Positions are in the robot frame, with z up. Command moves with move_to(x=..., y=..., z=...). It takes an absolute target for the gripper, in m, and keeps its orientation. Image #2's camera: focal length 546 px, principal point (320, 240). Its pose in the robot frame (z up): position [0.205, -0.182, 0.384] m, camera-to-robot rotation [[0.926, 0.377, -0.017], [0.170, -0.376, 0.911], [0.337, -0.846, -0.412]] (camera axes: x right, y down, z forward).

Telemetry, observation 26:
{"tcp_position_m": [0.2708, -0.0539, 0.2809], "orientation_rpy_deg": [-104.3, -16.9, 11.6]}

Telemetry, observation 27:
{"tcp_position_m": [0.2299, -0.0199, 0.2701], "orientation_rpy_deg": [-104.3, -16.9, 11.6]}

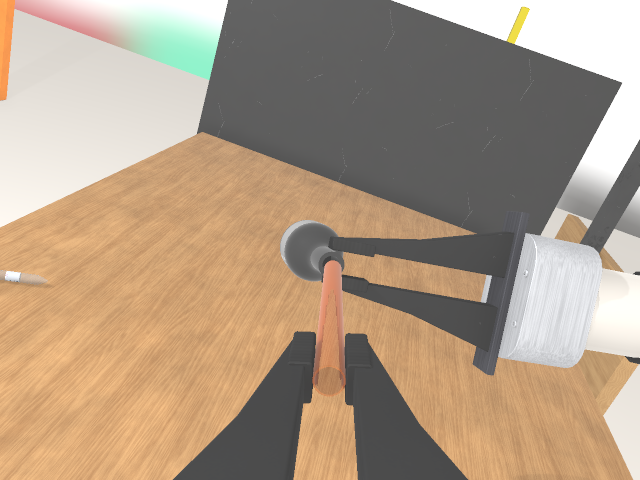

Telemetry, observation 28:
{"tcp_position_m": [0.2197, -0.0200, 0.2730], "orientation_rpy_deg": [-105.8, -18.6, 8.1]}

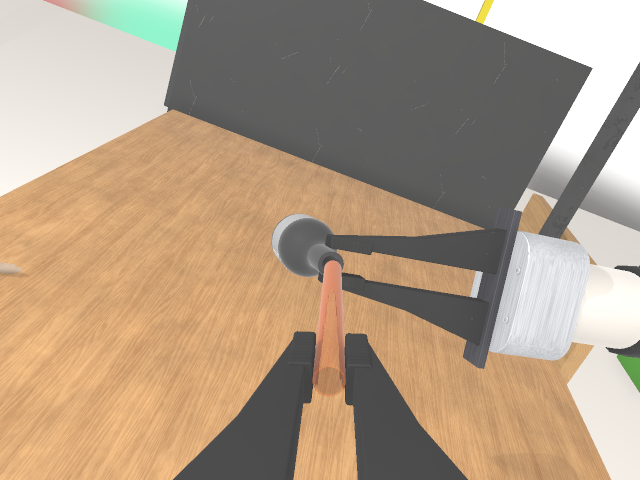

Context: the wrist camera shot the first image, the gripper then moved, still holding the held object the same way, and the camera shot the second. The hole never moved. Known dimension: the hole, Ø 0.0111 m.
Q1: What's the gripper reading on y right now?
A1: -0.0200 m
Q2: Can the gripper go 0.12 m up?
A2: move_to(x=0.2197, y=-0.0200, z=0.3930)
